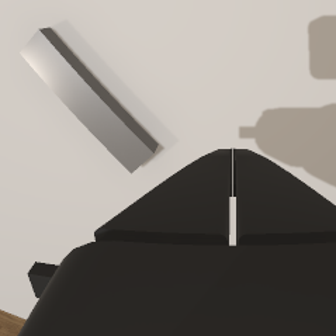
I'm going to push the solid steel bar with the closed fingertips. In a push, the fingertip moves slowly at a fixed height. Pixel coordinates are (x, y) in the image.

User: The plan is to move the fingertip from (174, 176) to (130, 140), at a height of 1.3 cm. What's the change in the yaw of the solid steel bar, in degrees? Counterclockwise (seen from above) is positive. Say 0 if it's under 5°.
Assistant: 0
